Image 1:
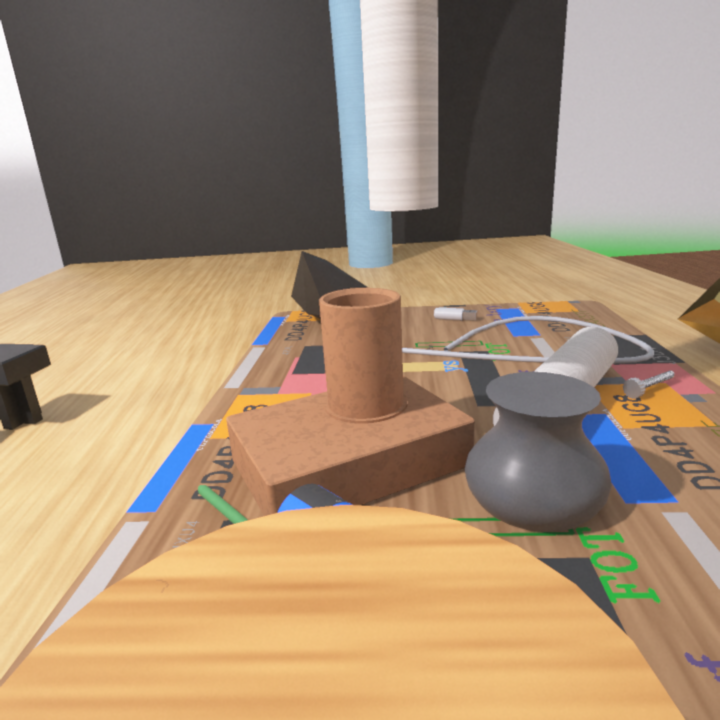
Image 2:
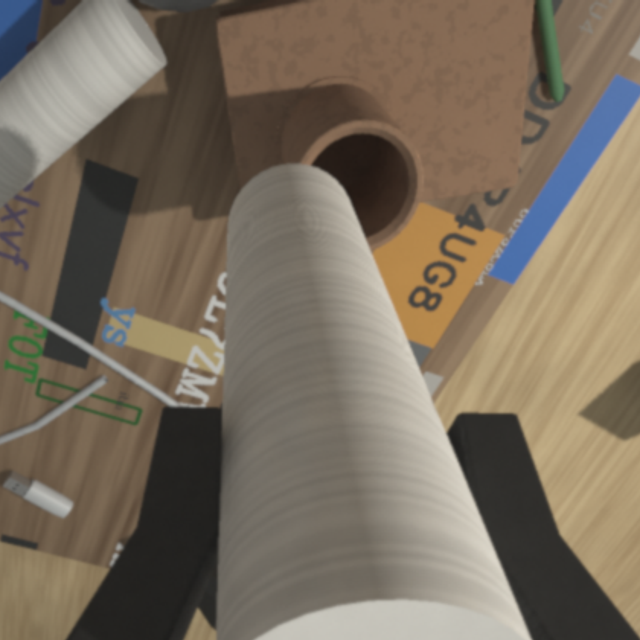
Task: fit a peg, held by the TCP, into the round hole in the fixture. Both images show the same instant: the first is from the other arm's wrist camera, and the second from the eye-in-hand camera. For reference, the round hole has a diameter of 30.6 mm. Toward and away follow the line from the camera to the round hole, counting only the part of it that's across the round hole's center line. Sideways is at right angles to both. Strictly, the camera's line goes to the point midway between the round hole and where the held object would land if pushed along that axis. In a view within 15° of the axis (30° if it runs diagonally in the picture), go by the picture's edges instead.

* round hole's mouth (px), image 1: x=360, y=296
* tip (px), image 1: x=404, y=207
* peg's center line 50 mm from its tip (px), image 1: x=400, y=81
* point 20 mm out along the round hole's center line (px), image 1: x=357, y=253
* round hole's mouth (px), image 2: x=357, y=191
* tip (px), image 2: x=290, y=229
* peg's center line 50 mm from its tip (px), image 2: x=307, y=326
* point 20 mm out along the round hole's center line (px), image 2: x=367, y=214
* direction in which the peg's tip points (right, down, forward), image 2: [0.01, -0.62, 0.79]
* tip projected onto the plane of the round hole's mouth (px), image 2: x=281, y=181
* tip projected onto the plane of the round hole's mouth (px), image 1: x=406, y=292

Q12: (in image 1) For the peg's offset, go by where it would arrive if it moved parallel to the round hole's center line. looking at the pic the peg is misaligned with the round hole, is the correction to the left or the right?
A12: to the left

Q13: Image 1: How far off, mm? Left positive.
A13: -21.8 mm

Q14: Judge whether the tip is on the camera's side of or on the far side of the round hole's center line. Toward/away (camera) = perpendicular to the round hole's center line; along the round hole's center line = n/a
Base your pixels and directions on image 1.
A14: far side

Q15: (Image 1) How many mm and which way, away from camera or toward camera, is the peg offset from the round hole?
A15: 4.3 mm away from the camera.

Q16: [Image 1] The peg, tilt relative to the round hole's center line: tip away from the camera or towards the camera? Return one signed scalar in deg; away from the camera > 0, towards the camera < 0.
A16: 0

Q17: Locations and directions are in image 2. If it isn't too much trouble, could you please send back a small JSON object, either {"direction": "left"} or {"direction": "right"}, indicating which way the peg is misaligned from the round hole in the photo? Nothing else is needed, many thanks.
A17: {"direction": "left"}
